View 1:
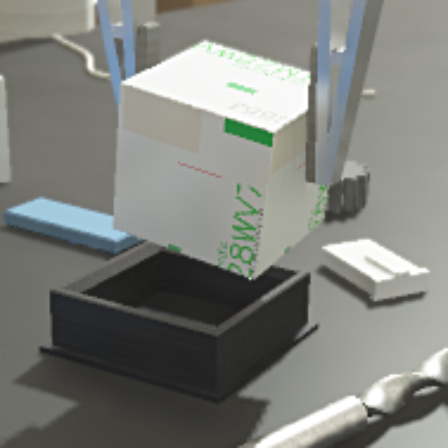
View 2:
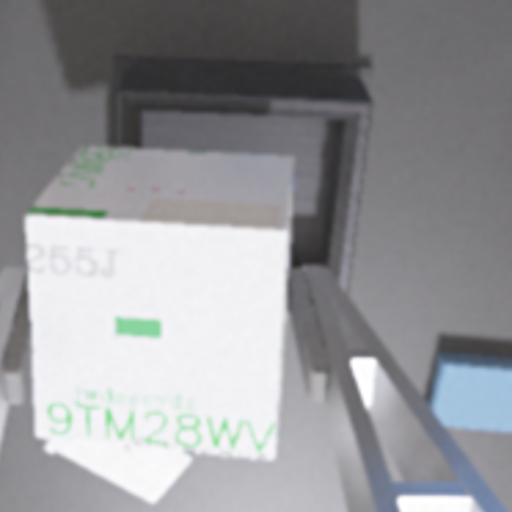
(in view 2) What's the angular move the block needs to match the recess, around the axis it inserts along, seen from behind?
2 degrees clockwise
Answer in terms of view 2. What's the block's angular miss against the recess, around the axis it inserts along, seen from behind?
2 degrees counterclockwise
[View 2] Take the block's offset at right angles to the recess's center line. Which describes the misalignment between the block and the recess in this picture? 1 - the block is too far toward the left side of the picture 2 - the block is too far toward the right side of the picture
1
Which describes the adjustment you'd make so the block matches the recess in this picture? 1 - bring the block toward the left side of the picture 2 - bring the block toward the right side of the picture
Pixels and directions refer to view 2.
2
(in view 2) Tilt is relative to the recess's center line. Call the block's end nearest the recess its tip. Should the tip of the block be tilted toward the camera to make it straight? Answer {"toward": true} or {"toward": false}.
{"toward": true}
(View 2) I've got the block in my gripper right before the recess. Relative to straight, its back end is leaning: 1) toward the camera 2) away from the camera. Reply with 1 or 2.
1
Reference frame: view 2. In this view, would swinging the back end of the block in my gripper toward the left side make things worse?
Yes
